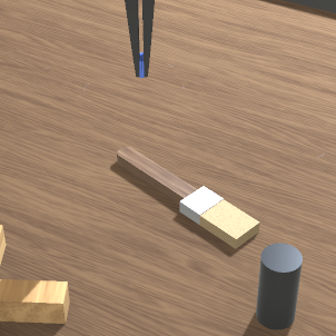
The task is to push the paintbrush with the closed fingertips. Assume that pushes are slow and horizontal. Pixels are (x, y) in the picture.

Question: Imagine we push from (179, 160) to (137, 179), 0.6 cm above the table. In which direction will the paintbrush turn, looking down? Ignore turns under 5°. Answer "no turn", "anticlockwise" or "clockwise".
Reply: anticlockwise
